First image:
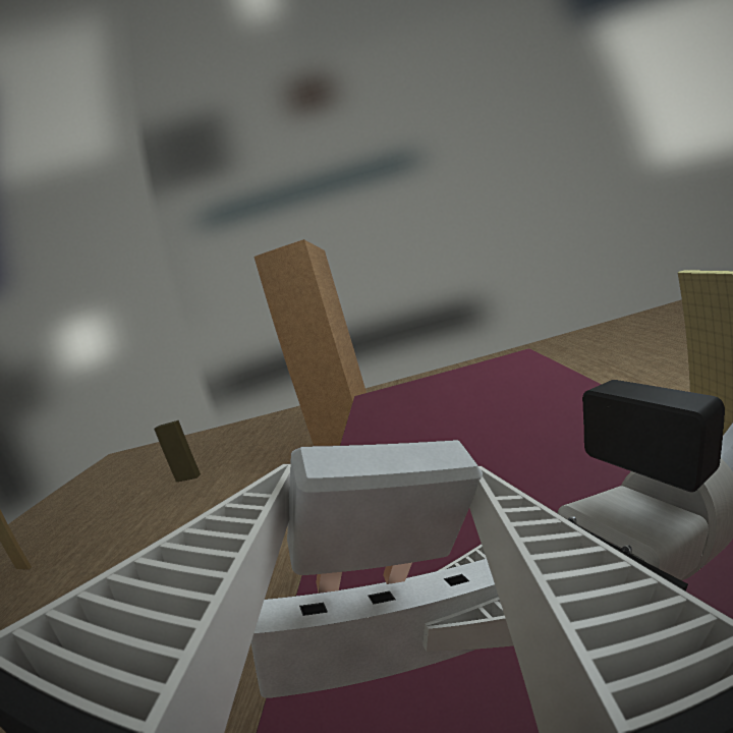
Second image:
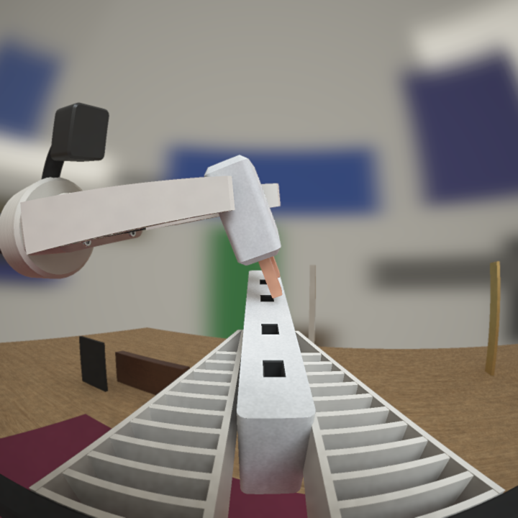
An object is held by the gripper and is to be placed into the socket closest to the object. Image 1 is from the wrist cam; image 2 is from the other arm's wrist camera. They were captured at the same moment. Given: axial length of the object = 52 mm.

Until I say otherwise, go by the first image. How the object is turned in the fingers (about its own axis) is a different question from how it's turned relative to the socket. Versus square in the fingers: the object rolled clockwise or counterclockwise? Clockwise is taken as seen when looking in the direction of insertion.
Counterclockwise
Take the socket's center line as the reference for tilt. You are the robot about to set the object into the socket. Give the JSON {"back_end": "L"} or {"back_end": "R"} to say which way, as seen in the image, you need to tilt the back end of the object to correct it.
{"back_end": "L"}
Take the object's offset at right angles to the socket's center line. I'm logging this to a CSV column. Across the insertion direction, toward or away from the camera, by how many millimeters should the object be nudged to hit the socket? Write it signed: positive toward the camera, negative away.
5.7
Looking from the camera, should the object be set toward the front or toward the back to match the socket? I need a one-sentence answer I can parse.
It should be set toward the front.
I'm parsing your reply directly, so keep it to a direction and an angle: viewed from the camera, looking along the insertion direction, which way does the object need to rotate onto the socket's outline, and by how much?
counterclockwise 3°
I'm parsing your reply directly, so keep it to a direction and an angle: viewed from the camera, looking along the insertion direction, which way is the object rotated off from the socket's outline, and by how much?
clockwise 3°
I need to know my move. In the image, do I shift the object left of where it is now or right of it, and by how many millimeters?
Left of it, 3.9 mm
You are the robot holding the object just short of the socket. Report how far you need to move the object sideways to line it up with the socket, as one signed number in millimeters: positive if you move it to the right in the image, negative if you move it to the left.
-3.9 mm
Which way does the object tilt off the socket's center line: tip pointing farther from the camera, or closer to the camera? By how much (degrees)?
20° farther
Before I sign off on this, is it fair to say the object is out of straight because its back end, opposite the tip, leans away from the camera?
No
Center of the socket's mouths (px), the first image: (348, 603)
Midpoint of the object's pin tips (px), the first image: (361, 583)
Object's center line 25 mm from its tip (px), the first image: (373, 533)
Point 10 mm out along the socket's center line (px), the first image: (348, 578)
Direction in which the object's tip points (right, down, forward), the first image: [-0.15, 0.90, 0.42]
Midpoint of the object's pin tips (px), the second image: (276, 284)
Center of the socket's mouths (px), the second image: (266, 289)
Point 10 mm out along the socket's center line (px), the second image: (266, 267)
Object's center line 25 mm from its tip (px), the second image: (255, 229)
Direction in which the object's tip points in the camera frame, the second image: [0.35, 0.91, 0.23]
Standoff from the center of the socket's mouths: 4.0 mm
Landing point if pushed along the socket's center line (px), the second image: (276, 293)
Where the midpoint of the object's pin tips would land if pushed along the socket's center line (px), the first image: (360, 593)
